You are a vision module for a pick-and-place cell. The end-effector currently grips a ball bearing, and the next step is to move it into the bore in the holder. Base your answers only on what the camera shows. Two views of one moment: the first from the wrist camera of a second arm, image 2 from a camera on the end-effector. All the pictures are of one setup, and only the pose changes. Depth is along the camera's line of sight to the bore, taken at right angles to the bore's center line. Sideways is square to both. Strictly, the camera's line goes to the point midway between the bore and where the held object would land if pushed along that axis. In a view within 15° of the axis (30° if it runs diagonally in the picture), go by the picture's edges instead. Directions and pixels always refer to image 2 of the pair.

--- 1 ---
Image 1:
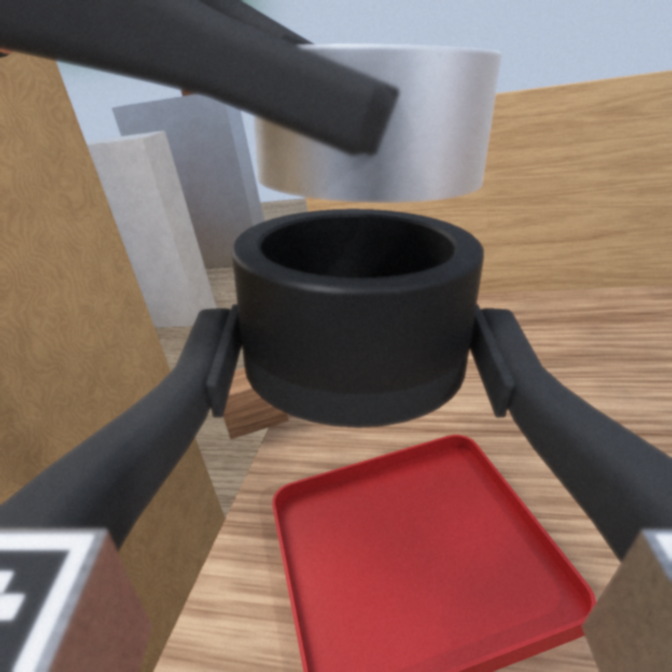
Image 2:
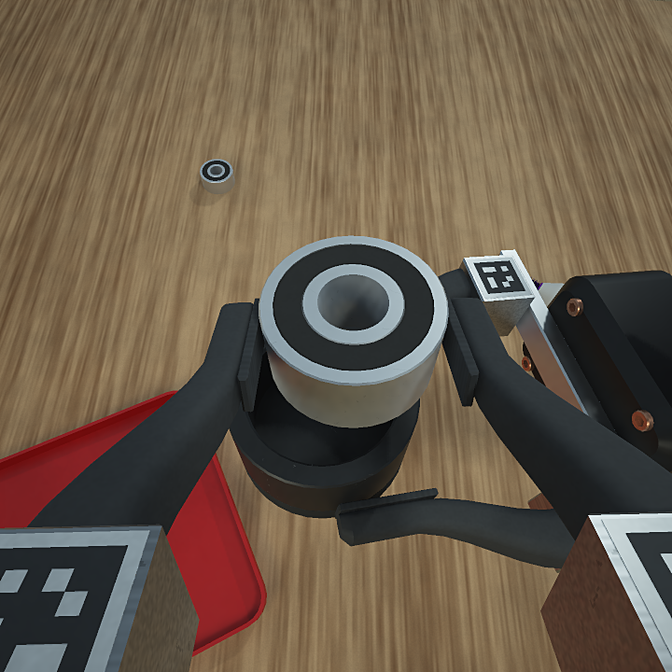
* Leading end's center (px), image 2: [351, 351]
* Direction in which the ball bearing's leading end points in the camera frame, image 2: [0.01, 0.57, 0.82]

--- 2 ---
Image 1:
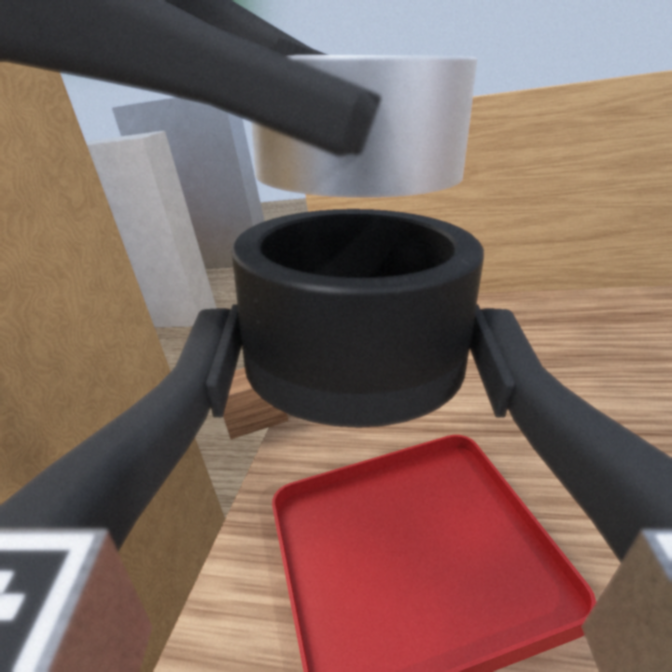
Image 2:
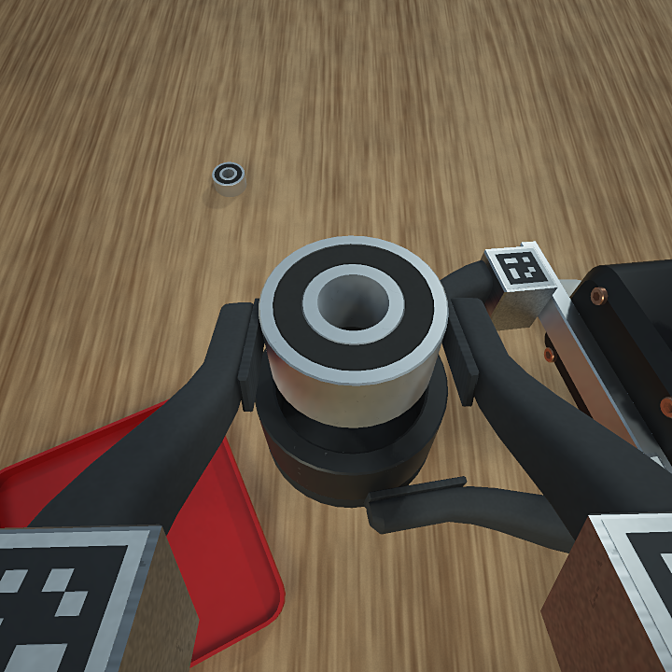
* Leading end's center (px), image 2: [351, 351]
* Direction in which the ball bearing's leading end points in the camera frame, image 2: [0.01, 0.57, 0.82]

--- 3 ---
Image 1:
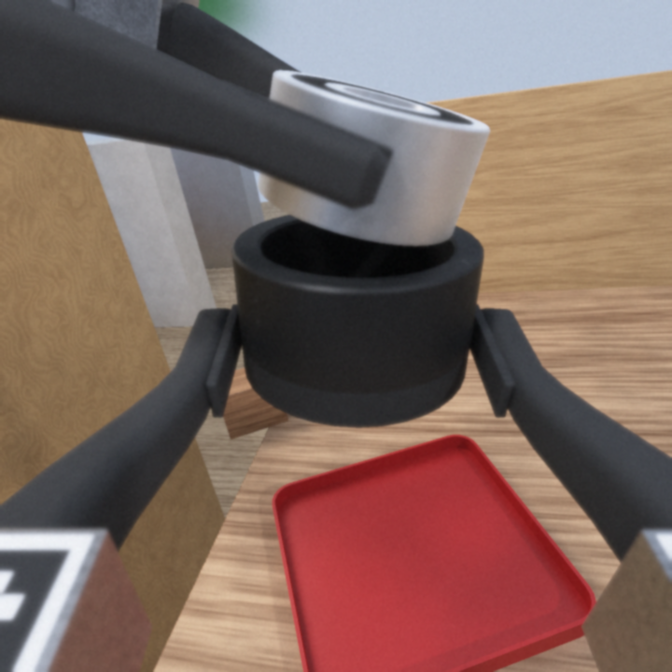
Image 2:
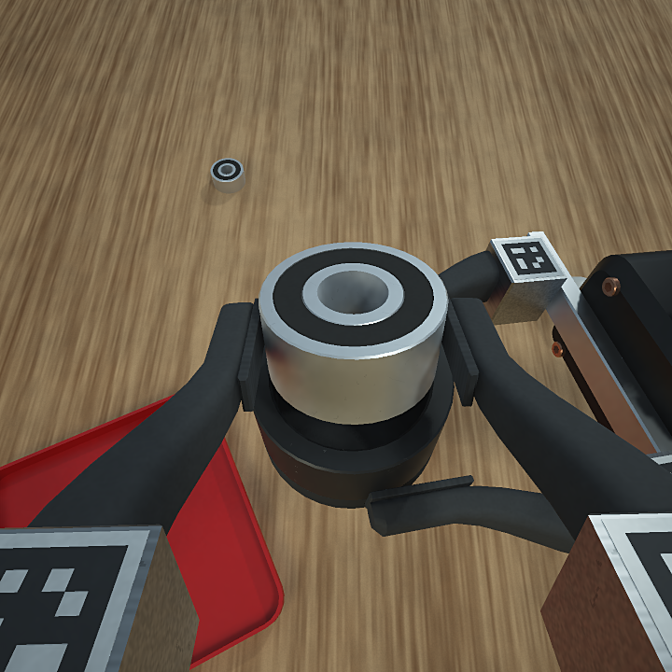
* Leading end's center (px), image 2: [351, 356]
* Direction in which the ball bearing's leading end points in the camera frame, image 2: [0.01, 0.74, 0.68]

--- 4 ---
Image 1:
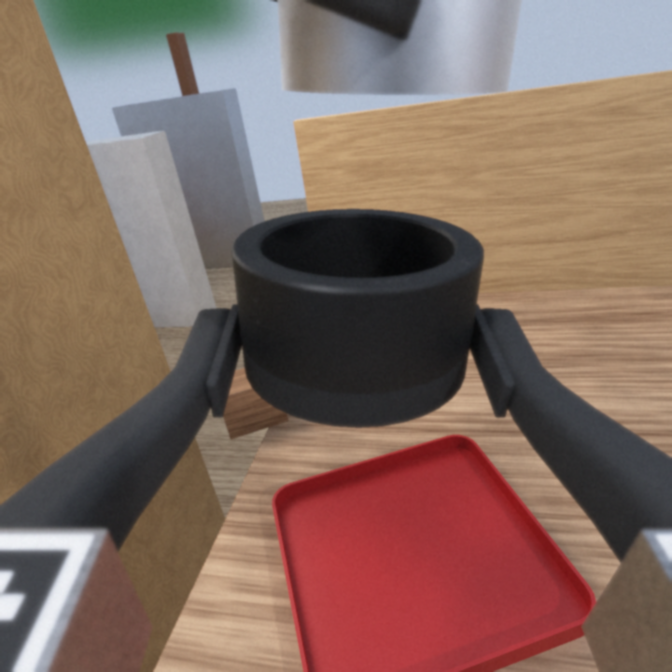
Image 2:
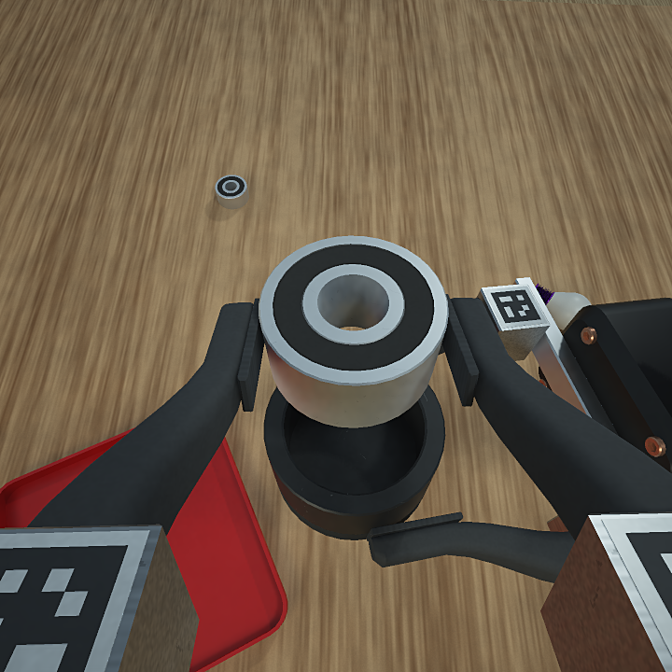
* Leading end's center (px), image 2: [351, 351]
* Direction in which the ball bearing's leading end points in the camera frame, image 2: [0.01, 0.57, 0.82]

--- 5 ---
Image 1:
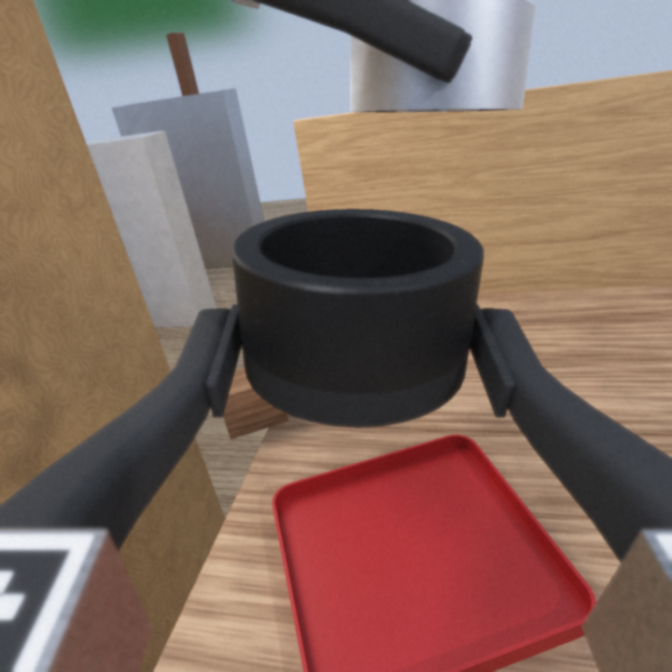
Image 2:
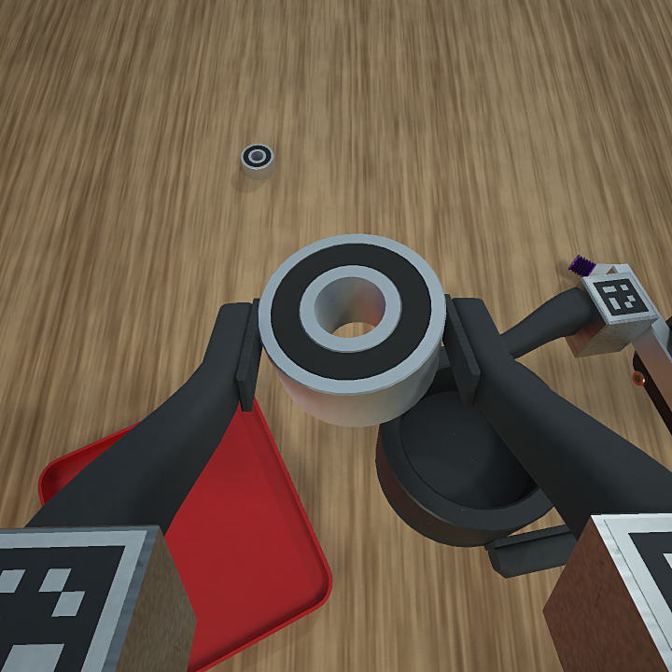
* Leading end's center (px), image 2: [356, 348]
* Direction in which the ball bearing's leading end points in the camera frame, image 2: [0.11, 0.48, 0.87]

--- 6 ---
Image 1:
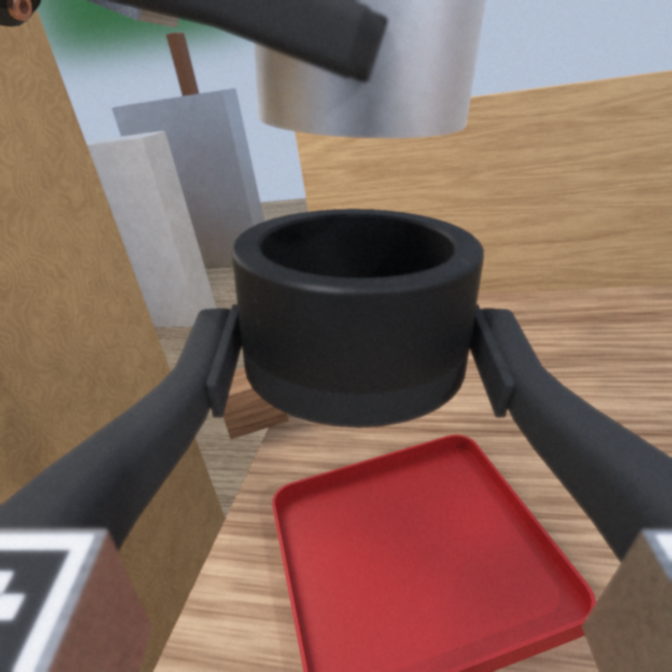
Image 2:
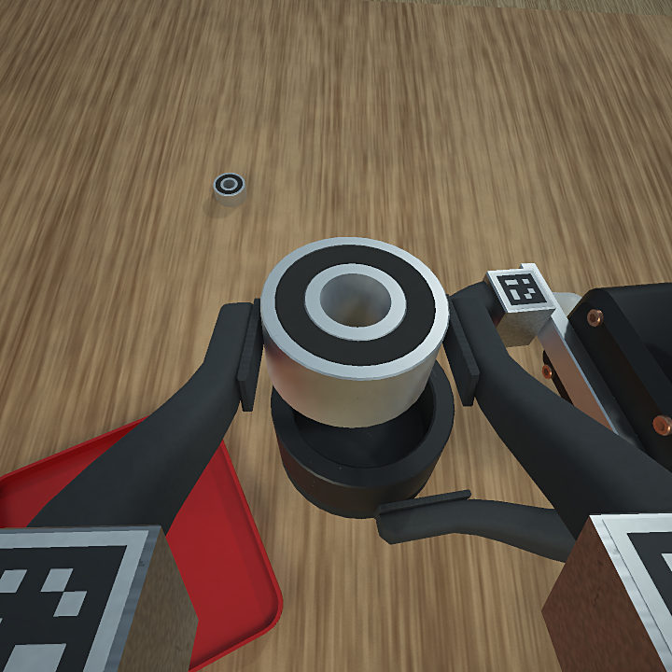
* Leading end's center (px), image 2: [348, 353]
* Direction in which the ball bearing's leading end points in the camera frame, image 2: [-0.06, 0.61, 0.79]
